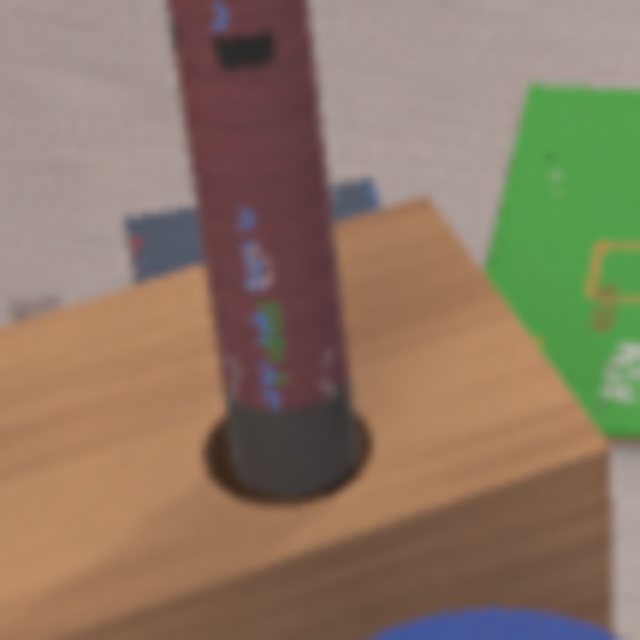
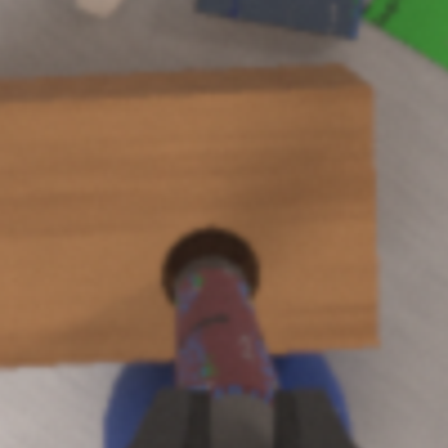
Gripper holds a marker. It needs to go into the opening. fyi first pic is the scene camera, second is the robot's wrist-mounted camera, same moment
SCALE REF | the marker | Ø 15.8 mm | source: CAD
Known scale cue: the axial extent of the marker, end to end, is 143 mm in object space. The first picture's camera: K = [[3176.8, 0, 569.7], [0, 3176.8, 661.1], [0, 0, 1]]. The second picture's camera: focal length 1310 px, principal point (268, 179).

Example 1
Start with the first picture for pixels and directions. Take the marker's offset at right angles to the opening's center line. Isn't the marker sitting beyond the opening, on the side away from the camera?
No
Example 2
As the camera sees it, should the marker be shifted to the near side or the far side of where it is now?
the far side
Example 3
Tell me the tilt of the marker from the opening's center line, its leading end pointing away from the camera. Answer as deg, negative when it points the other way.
-4
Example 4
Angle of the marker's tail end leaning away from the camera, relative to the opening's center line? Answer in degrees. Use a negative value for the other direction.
+4
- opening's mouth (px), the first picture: (287, 448)
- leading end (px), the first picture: (296, 462)
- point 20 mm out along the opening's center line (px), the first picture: (273, 326)
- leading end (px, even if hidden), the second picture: (211, 292)
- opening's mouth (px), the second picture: (210, 275)
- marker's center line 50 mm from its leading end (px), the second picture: (219, 346)
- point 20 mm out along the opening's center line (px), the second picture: (212, 300)
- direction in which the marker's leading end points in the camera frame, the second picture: [-0.07, -0.11, 0.99]
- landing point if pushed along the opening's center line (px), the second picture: (211, 291)
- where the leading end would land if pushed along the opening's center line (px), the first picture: (297, 465)
